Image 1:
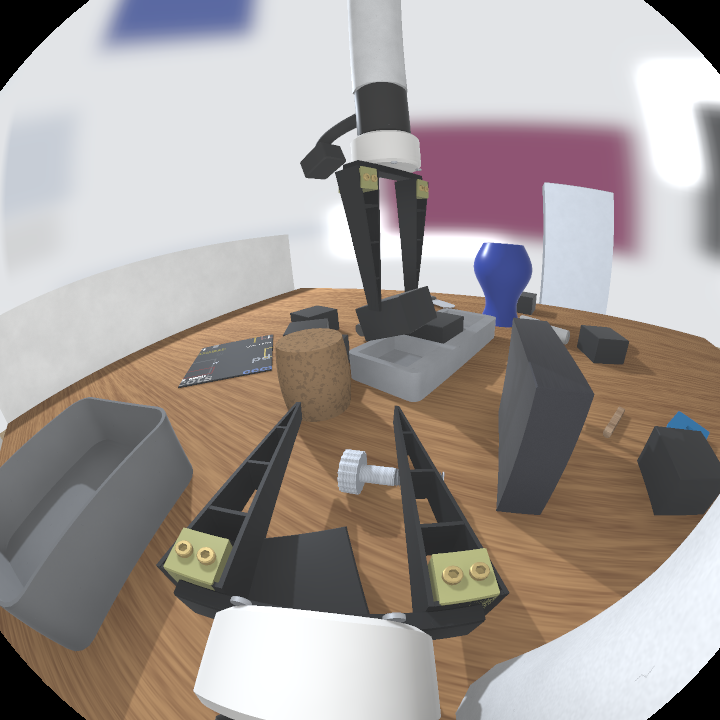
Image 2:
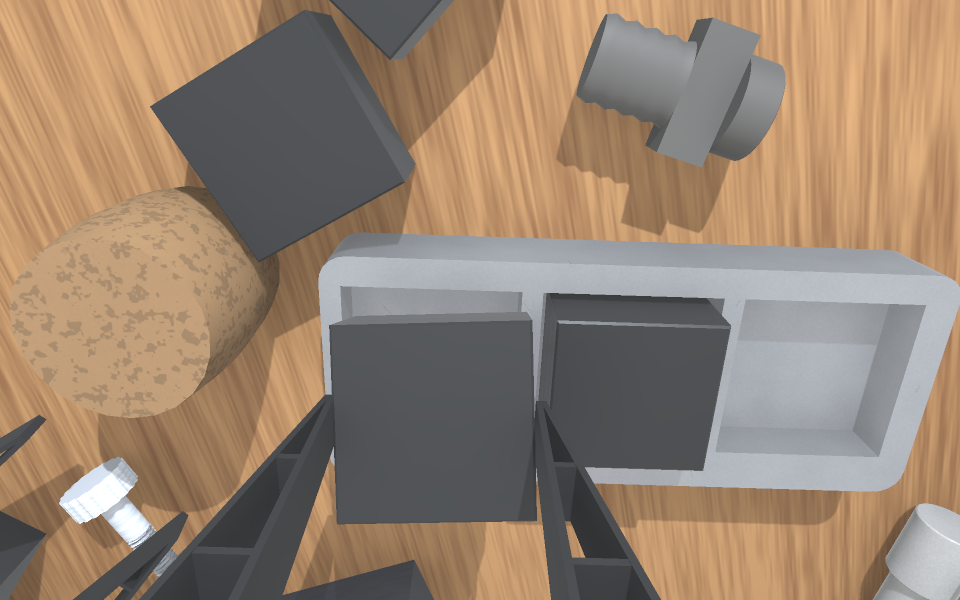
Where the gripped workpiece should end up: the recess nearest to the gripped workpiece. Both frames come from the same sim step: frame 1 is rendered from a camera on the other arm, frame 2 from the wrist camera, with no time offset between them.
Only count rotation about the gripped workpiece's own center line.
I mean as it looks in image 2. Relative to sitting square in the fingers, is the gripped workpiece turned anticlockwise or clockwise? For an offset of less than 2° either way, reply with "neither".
anticlockwise
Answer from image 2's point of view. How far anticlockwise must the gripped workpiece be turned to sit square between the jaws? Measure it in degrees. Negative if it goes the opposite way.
-3
